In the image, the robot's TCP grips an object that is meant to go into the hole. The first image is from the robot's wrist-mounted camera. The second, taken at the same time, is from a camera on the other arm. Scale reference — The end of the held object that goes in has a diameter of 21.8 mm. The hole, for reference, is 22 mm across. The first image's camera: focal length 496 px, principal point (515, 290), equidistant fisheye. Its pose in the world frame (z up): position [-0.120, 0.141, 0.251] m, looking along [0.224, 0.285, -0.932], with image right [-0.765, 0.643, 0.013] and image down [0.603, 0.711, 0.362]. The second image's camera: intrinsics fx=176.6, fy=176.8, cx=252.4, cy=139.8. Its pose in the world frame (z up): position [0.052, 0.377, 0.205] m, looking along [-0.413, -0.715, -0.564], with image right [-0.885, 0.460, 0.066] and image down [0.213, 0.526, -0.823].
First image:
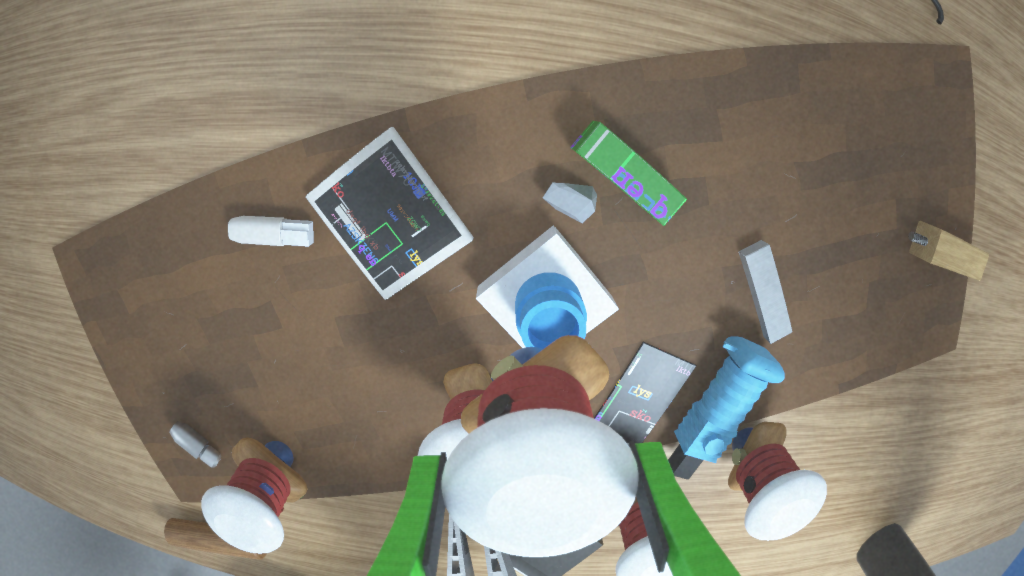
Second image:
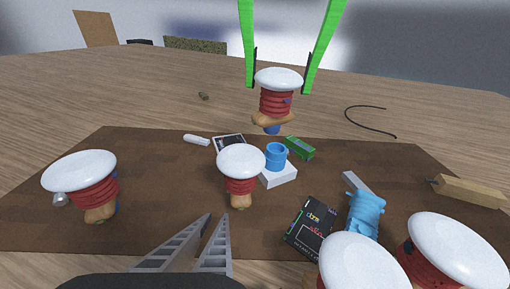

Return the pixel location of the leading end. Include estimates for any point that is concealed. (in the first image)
(531, 368)
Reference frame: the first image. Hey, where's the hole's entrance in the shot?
(553, 331)
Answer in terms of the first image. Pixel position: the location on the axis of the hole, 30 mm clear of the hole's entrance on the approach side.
(560, 366)
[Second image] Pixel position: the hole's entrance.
(276, 148)
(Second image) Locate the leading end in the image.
(271, 131)
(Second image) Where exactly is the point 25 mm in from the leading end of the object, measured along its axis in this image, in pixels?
(273, 113)
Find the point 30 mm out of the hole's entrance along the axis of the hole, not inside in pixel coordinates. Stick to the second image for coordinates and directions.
(279, 129)
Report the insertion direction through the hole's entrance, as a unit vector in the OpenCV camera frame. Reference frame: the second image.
[-0.07, 0.82, 0.56]
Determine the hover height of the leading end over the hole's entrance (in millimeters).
26.9
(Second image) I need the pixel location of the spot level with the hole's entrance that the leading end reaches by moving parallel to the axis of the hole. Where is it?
(268, 147)
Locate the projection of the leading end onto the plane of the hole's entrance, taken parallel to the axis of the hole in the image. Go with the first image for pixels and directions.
(528, 337)
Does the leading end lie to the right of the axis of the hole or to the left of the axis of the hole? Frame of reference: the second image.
Left
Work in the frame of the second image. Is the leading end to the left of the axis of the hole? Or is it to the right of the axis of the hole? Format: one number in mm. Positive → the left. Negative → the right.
10.8
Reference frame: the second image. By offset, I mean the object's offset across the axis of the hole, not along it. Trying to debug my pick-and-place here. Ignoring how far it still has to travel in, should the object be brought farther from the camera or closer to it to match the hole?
Farther
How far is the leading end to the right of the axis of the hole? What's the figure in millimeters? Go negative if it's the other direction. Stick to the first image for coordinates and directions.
-11.0
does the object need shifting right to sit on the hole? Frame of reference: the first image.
yes
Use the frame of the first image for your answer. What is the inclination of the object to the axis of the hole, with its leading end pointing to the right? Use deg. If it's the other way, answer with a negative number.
0
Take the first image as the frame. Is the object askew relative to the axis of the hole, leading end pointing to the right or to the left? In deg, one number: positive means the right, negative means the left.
0
